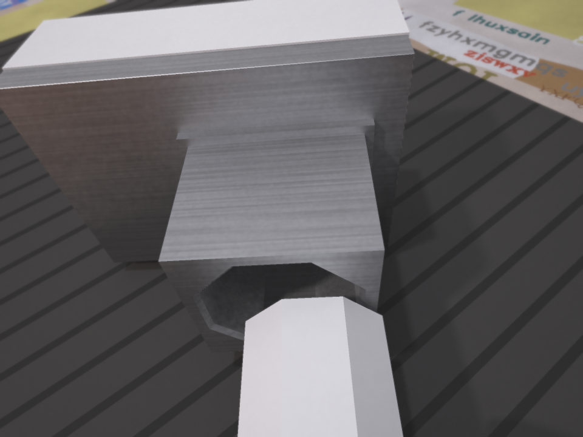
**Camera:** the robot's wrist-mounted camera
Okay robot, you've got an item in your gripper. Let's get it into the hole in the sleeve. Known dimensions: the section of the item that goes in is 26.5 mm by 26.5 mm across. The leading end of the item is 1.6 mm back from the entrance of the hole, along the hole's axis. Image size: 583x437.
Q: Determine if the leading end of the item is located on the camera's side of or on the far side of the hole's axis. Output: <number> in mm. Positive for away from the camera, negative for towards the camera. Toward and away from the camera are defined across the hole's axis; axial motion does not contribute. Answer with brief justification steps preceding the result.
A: Tip at x=314, y=331, hole at x=281, y=310
Gap along the axis ≈ 1.6 mm
Pushed straight in, it lands at x=313, y=324
Its miss has a component of 13.5 px away from the camera
Scale that way ≈ 2.34 px/mm
Offset = 13.5 / 2.34 = 5.8 mm
Final answer: 5.8
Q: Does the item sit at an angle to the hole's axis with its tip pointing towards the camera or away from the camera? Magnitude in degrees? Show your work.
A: If it were straight, the item would be seen about 65° from end-on
It's seen about 64° from end-on
Its back end leans 65 - 64 = 1° towards the camera, so its tip points away from the camera
Final answer: Away, 1°
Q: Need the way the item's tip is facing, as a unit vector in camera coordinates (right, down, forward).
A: [-0.01, -0.75, 0.66]
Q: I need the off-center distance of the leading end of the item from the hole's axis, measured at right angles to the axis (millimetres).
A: 8.7 mm
